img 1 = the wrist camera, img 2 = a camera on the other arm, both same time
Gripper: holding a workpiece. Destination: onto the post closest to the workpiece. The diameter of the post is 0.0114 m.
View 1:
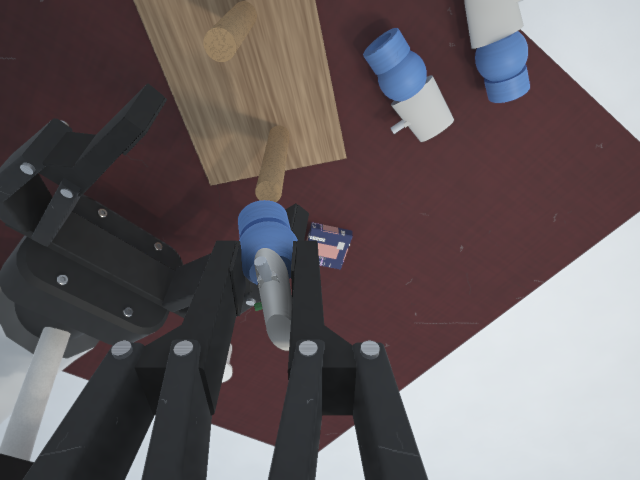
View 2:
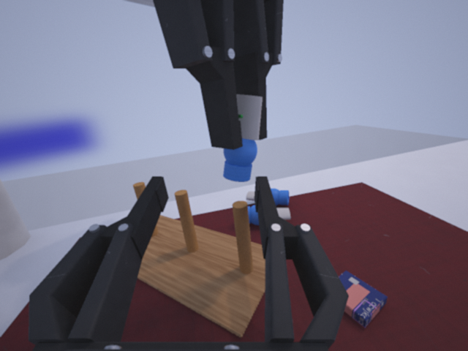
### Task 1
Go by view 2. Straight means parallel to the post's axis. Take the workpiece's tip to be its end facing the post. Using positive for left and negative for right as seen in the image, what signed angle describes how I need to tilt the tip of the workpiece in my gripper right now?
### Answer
-13°

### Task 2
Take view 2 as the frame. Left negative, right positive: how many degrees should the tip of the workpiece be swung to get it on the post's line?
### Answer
13°

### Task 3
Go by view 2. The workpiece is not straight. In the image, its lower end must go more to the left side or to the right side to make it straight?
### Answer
right

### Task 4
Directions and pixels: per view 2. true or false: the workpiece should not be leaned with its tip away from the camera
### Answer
false

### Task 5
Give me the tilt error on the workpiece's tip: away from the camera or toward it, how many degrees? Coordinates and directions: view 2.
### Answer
Toward the camera, 4°
